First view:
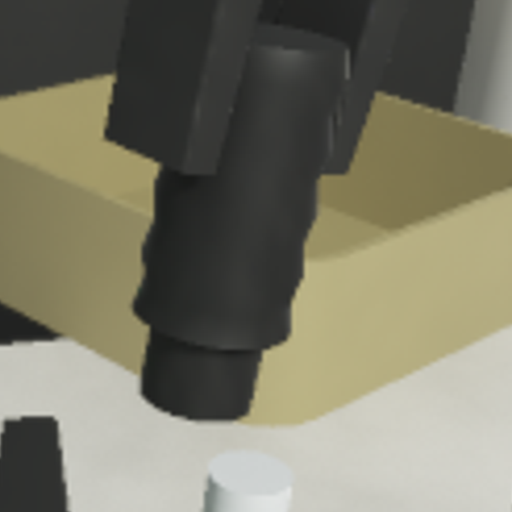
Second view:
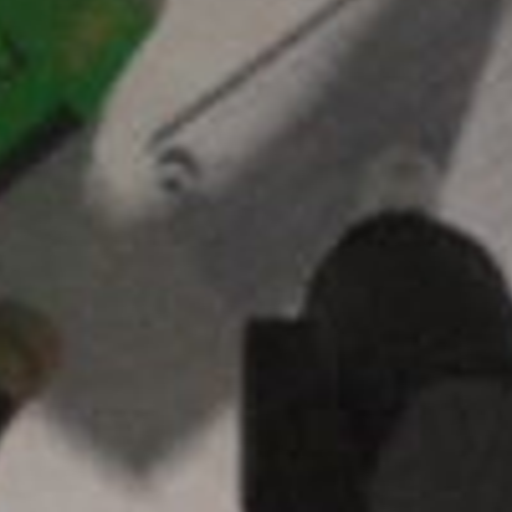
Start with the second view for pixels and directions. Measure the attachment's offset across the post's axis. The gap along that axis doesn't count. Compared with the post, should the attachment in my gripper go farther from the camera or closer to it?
It should go farther from the camera.

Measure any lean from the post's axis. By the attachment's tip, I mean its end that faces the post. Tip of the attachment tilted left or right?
Left
